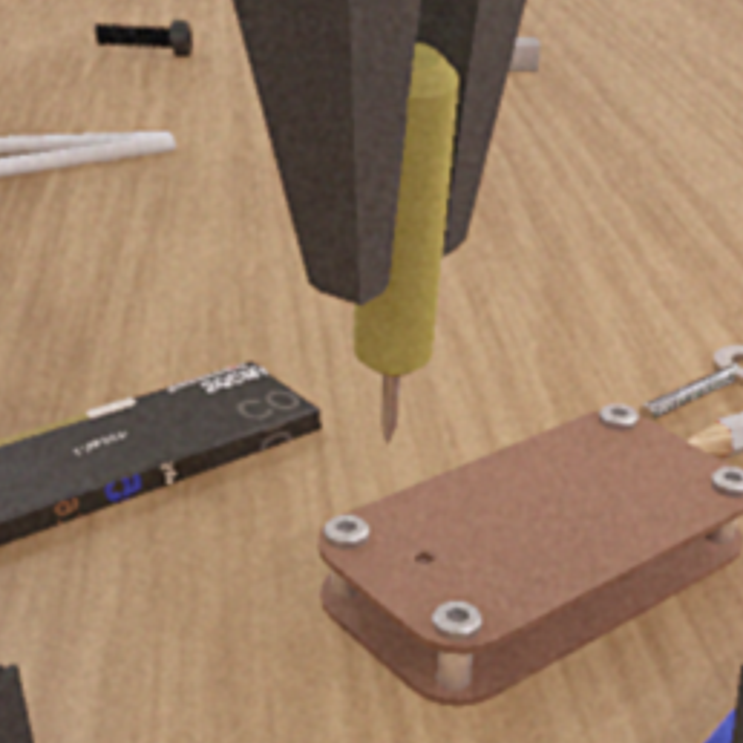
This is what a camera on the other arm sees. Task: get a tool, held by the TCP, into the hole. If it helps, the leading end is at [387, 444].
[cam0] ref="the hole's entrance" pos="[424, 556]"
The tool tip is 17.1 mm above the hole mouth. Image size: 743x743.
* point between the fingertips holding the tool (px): [391, 271]
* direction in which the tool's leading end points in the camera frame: [-0.09, 0.63, 0.77]
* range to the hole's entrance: 16.9 cm
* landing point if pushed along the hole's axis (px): [386, 540]
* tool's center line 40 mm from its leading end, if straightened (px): [390, 155]
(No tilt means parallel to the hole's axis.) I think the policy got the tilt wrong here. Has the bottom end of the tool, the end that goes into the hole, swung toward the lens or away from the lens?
away
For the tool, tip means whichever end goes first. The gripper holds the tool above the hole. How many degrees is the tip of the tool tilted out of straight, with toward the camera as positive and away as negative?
-10°
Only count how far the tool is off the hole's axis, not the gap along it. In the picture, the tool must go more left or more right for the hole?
More right
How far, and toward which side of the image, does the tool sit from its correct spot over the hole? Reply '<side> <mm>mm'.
left 6mm
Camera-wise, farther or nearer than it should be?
Farther
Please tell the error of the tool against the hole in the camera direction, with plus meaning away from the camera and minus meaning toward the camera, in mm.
+4 mm
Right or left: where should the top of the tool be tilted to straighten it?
left
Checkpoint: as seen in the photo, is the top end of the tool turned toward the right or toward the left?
right
